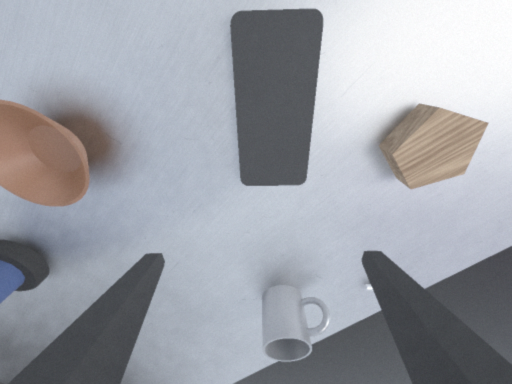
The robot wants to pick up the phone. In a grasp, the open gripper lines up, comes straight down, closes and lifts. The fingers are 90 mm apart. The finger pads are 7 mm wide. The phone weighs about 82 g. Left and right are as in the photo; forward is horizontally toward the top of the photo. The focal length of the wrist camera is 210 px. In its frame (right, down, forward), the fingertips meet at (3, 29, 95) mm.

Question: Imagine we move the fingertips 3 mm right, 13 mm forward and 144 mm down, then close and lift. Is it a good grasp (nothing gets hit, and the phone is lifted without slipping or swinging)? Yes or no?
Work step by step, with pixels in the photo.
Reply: Open fingertips: (219, 139) and (308, 137)
Their height above the table: 6 mm
Way in: a finger hits the phone at (308, 135).
Answer: No
